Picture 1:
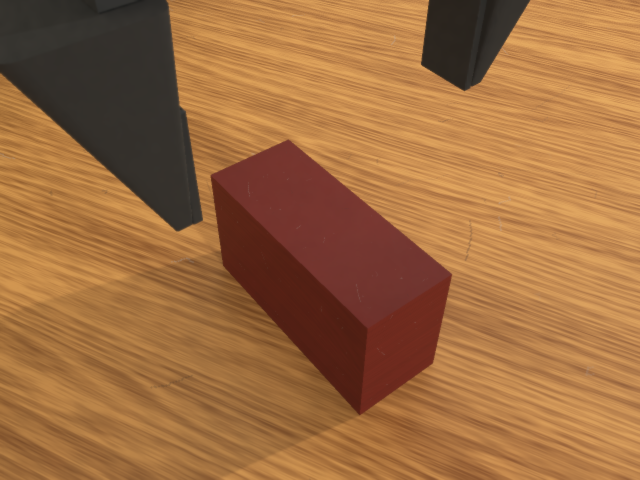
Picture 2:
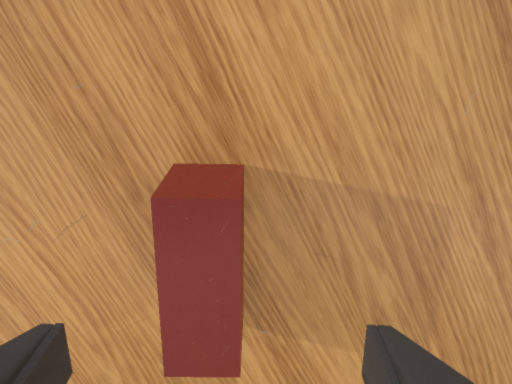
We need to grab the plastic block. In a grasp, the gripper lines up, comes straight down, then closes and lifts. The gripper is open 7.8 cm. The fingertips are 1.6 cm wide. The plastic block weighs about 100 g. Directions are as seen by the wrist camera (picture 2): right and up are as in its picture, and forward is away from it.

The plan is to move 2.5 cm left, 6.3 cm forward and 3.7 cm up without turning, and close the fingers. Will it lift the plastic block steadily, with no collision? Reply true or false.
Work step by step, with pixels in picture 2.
Open fingertips: (76, 203) and (263, 204)
Their height above the table: 1.9 cm
Way in: clear.
The fingers overlap it by 2.5 cm from their tips.
Width at the pads: 3.4 cm
Once gripped, the pads press on it about 10° from head-on.
Weight: about 100 g
Center of mass: (205, 266), 2.8 cm horizontally from the middle of where it's gripped
The pads can hold that.
Answer: true

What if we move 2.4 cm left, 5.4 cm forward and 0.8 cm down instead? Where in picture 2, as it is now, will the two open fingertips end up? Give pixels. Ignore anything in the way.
(70, 316) and (268, 317)

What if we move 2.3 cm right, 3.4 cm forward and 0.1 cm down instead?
(178, 315) and (403, 316)
